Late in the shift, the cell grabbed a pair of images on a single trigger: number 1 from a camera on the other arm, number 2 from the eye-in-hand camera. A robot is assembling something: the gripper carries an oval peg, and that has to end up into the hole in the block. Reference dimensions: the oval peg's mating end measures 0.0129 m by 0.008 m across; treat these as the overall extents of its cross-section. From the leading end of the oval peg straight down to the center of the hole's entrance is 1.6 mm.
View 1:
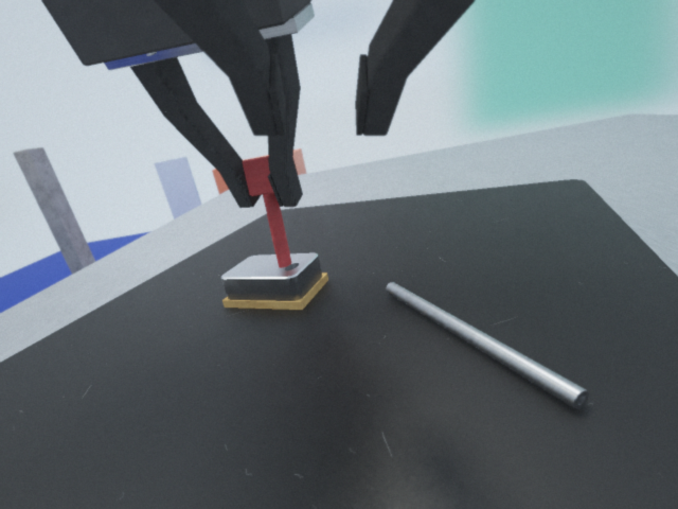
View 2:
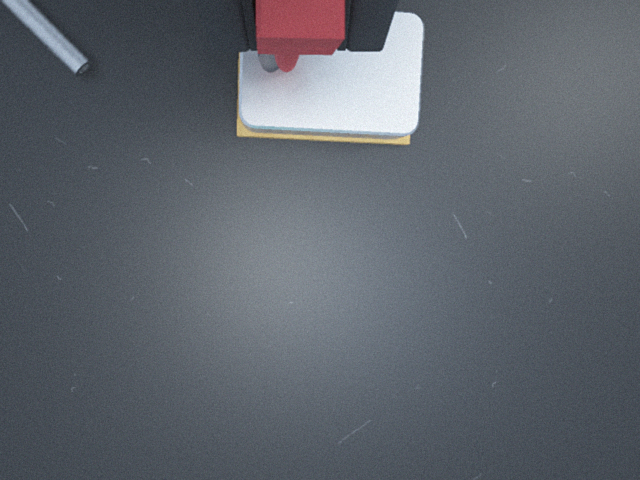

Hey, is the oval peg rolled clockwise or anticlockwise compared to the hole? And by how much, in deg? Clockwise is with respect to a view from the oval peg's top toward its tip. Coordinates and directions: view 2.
3° anticlockwise
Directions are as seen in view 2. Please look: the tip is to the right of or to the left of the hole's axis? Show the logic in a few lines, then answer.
Tip at (286, 52), hole at (270, 52)
Gap along the axis ≈ 1.6 mm
Pushed straight in, it lands at (286, 53)
Its miss has a component of 15.4 px to the right
Scale that way ≈ 3.02 px/mm
Offset = 15.4 / 3.02 = 5.1 mm
Final answer: right
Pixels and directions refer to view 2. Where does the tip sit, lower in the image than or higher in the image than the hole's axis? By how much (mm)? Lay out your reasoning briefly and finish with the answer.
Tip at (286, 52), hole at (270, 52)
Gap along the axis ≈ 1.6 mm
Pushed straight in, it lands at (286, 53)
Its miss has a component of 0.9 px toward the bottom of the picture
Scale that way ≈ 3.1 px/mm
Offset = 0.9 / 3.1 = 0.3 mm
Final answer: 0.3 mm lower
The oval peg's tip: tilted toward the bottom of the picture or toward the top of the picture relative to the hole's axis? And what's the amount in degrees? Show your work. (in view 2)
Tip at (286, 52)
50 mm back along its center line: (294, 16)
If it were straight, that would be at (295, 2)
The difference has a component of 13.5 px toward the bottom of the picture
At about 4.33 px/mm, that's 13.5 / 4.33 = 3.1 mm
Its top leans asin(3.1 / 50) = 4° that way, so its tip points toward the top of the picture
Final answer: 4° up
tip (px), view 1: (285, 264)
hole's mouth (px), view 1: (292, 266)
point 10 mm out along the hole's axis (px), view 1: (288, 253)
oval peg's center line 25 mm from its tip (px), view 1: (277, 229)
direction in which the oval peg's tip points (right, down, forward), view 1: [0.16, 0.94, 0.30]
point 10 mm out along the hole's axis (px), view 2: (271, 44)
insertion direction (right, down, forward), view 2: [-0.10, -0.10, 0.99]
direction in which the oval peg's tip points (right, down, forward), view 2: [-0.10, -0.16, 0.98]
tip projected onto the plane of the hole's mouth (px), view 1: (285, 266)
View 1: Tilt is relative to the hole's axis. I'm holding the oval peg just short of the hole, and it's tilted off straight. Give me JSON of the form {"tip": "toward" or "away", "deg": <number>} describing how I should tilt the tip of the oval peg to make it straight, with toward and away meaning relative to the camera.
{"tip": "away", "deg": 3}
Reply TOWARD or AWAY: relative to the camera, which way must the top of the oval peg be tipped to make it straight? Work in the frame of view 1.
TOWARD
